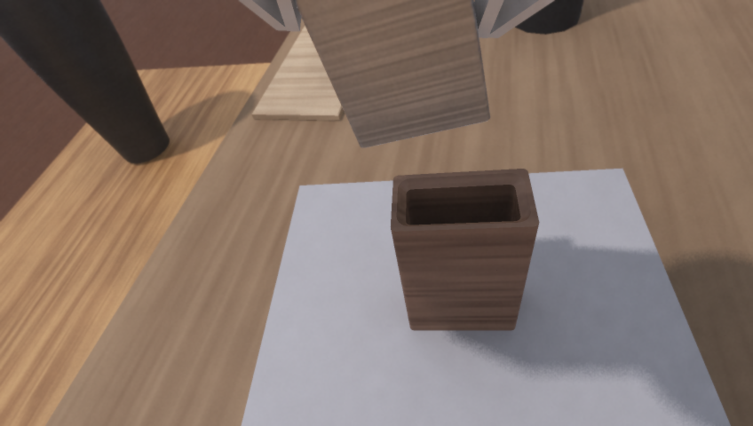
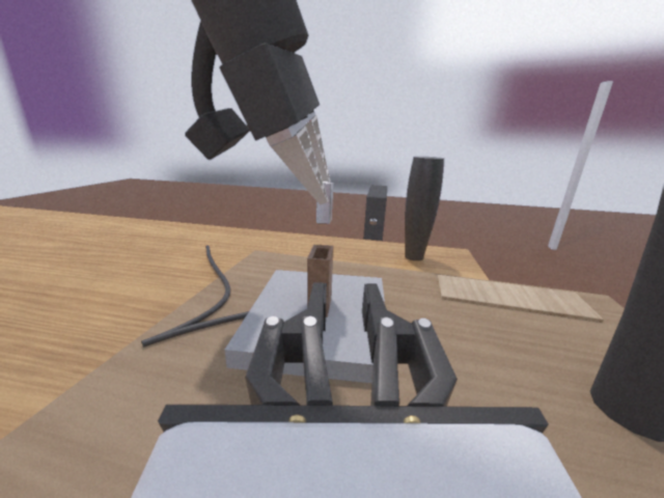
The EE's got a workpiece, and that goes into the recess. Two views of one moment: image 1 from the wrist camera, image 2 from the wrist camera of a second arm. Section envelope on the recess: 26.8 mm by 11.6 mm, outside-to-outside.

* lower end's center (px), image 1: x=422, y=119
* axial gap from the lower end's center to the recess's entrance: 23.8 mm
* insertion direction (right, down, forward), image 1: [0.14, 0.64, 0.76]
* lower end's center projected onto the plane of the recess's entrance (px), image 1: x=428, y=197
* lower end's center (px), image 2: x=324, y=221
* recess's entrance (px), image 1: x=460, y=199
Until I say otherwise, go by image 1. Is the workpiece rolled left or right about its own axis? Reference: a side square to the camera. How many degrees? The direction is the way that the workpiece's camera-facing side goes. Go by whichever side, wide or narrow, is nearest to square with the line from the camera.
left, 8°
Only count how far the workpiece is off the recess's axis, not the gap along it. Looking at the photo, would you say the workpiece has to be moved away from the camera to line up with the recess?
No
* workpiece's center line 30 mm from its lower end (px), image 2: x=325, y=185
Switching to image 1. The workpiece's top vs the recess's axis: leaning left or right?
left
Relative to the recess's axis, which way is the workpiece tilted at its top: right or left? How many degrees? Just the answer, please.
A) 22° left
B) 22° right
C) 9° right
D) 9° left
D
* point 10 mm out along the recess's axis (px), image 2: x=321, y=240
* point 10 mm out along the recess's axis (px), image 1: x=461, y=169
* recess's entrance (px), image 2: x=321, y=251
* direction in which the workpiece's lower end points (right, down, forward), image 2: [-0.05, 0.98, 0.21]
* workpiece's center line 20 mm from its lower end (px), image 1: x=395, y=27
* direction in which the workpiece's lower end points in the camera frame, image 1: [0.30, 0.62, 0.73]
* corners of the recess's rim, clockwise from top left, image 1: x=405, y=184, x=515, y=178, x=522, y=215, x=404, y=220
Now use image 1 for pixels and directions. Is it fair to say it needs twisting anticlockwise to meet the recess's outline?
No
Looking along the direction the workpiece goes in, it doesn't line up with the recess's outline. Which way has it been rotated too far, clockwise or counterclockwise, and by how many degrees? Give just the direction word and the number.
counterclockwise 2
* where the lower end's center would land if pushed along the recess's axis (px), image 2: x=323, y=248
